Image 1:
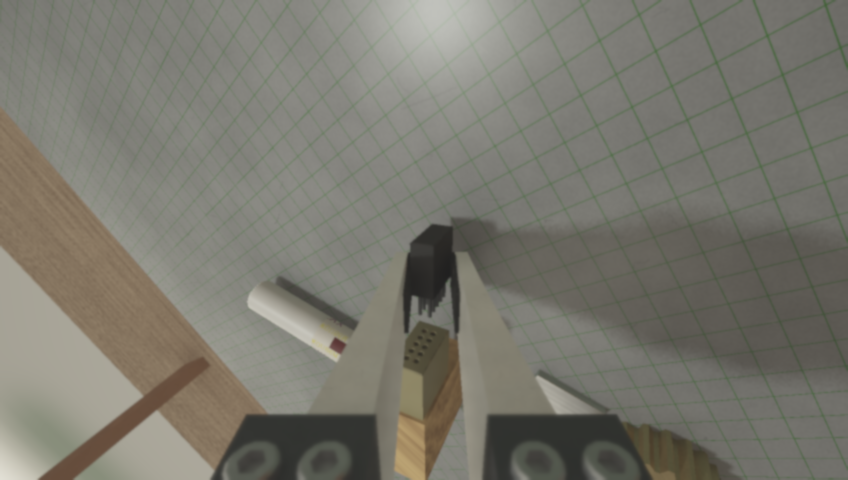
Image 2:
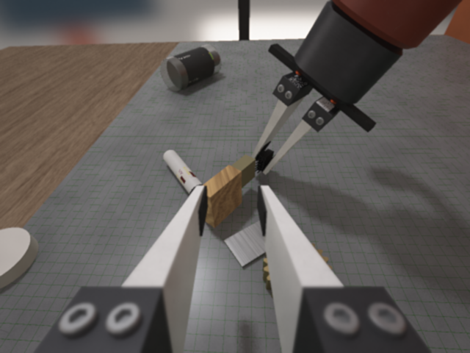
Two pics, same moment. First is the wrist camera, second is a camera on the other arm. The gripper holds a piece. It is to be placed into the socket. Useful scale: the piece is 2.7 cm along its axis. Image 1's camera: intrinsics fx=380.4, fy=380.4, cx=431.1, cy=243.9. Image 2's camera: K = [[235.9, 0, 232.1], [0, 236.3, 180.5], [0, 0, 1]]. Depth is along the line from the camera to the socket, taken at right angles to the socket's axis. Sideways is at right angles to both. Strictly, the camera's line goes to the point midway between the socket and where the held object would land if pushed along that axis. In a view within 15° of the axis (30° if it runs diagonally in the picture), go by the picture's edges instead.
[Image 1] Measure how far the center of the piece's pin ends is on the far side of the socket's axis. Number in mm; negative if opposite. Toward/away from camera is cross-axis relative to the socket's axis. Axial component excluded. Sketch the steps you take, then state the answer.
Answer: Image 1: tip at [432, 305], socket at [420, 345]
Image 2: tip at [257, 166], socket at [250, 165]
Let g be the gap along the axis, d the offset away from image 1's camera, and s the offset to the right in image 1
s ≈ 4.3 mm
In image 1 it looks 13.7 mm out along the axis: 0.69 g + 0.72 d - 0.02 s = 13.7
In image 2 it looks 4.4 mm out along the axis: 0.78 g - 0.61 d + 0.11 s = 4.4
Solving: g = 11.4 mm, d = 8.2 mm
Final answer: +8.2
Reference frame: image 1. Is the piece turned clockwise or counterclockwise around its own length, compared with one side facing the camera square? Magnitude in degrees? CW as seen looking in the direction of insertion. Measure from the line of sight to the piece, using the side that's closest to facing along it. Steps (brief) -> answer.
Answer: Across its tip, its midline runs from [426, 303] to [438, 306]
Square to the camera, that would run from [425, 305] to [439, 305]
So it's rolled about 21° clockwise
Final answer: clockwise, 21°
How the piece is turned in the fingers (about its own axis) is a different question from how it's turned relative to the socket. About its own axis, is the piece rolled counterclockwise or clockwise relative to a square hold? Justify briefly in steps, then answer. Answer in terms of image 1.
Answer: Across its tip, its midline runs from [426, 303] to [438, 306]
Square in the fingers, that would run from [425, 305] to [439, 305]
So it's rolled about 22° clockwise
Final answer: clockwise
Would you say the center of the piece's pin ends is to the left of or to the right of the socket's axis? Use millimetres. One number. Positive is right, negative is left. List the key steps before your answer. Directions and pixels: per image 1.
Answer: Tip at [432, 305], socket at [420, 345]
Gap along the axis ≈ 11.4 mm
Pushed straight in, it lands at [432, 328]
Its miss has a component of 11.8 px right
Scale that way ≈ 2.76 px/mm
Offset = 11.8 / 2.76 = 4.3 mm
Final answer: +4.3
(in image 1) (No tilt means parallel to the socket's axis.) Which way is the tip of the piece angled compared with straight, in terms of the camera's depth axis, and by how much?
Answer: Toward the camera, 8°
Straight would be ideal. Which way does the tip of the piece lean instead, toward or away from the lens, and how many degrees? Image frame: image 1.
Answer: Toward the lens, 8°
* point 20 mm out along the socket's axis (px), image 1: [419, 301]
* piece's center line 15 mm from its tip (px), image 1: [432, 267]
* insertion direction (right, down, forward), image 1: [-0.01, 0.85, 0.52]
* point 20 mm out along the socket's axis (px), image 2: [261, 156]
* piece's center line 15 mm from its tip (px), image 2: [264, 161]
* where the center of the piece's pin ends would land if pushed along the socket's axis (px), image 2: [250, 172]
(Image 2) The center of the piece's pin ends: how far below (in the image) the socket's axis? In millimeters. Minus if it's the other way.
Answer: +5.5
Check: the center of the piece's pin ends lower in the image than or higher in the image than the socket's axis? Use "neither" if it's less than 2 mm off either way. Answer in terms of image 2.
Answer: lower
